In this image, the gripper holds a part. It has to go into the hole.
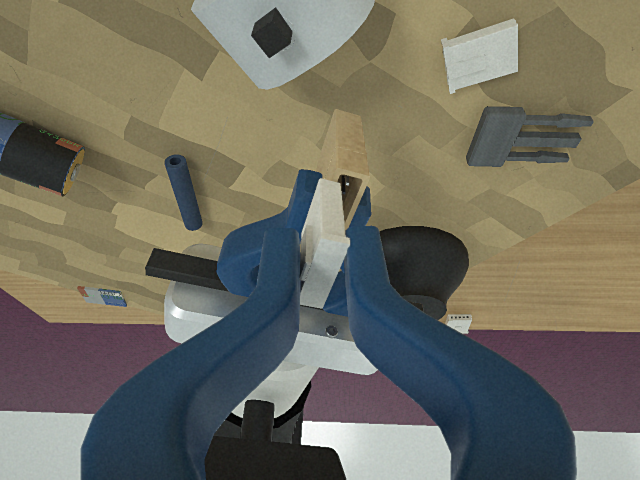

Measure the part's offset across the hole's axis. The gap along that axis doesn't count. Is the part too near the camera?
Yes
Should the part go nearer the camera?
No
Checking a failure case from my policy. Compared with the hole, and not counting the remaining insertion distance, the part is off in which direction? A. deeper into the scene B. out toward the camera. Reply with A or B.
B
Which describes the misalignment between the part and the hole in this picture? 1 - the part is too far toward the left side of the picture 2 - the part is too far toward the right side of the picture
1
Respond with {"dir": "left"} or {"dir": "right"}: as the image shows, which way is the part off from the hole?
{"dir": "left"}
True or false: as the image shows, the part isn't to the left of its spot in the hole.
False
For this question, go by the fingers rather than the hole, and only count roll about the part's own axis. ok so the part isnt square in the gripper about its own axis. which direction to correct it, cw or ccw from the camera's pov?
ccw
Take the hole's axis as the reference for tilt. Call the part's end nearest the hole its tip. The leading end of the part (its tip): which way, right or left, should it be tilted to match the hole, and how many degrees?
Right, 2°
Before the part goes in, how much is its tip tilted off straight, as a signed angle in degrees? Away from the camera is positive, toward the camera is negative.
+2°
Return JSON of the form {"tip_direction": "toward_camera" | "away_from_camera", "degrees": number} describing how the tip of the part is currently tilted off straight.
{"tip_direction": "away_from_camera", "degrees": 2}
